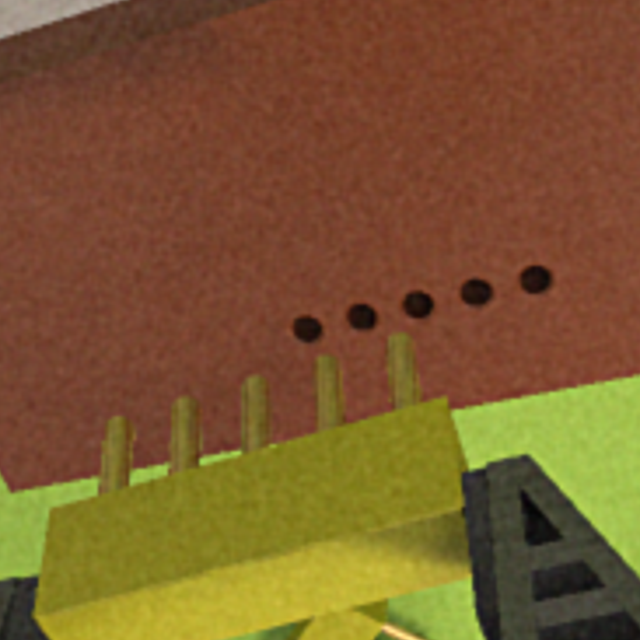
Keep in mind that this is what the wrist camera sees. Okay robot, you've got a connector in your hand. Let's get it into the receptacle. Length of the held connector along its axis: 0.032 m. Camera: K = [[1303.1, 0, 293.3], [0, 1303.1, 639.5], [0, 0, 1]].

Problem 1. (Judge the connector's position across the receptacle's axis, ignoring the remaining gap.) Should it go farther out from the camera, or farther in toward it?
Farther out from the camera, 10.0 mm.

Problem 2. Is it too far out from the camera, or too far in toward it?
Too far in toward the camera, 10.0 mm.

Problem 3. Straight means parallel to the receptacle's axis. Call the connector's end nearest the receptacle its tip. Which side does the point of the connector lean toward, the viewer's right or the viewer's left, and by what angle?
The viewer's left, 11°

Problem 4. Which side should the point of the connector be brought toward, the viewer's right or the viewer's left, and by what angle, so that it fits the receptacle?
The viewer's right, 11°

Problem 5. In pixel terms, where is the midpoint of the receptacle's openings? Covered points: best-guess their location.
[417, 307]

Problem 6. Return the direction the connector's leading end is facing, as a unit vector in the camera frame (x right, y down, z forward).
[-0.02, -0.74, 0.67]

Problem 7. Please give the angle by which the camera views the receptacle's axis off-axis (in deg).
30°

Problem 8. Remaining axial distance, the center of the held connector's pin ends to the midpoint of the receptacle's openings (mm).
40.9 mm

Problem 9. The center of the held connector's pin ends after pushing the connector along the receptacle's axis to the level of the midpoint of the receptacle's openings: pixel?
[311, 210]
